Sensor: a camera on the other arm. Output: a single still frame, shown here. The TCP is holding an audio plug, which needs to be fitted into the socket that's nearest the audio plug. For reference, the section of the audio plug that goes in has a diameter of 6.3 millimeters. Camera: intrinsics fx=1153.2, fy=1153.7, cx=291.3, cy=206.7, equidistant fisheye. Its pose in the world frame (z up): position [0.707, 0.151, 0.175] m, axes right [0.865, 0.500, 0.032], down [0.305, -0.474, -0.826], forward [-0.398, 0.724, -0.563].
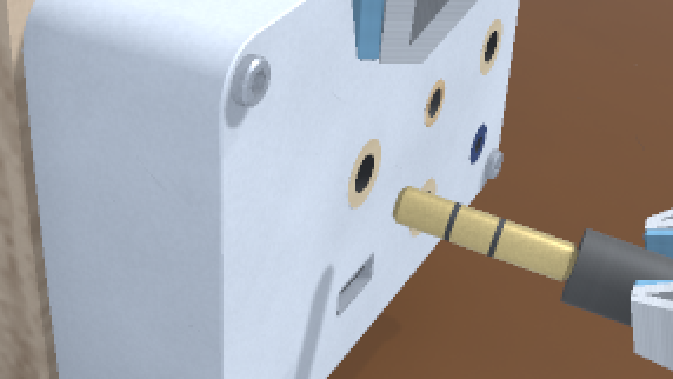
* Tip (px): [397, 202]
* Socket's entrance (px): [364, 173]
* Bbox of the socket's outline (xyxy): [355, 153, 374, 193]
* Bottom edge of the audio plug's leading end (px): [392, 215]
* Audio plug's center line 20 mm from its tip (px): [514, 243]
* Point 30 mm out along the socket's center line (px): [532, 229]
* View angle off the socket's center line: 69°
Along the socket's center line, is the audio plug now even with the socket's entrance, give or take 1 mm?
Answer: No
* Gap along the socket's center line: 0.0085 m
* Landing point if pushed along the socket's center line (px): [350, 186]
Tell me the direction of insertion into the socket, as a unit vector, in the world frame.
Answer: [-1.00, 0.00, 0.00]
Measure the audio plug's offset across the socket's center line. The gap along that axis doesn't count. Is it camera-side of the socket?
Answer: Yes.
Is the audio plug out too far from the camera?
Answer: No
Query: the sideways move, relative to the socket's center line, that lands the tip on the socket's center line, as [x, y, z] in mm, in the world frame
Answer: [0.0, 5.2, -0.2]
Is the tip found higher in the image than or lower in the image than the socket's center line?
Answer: Lower
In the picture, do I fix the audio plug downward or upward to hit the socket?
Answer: Fix it upward in the picture.
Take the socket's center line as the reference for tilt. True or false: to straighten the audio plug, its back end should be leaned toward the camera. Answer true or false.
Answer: true
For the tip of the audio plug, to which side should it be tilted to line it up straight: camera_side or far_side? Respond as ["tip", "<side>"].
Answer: ["tip", "far_side"]
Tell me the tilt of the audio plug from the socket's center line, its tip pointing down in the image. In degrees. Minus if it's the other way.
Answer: -1
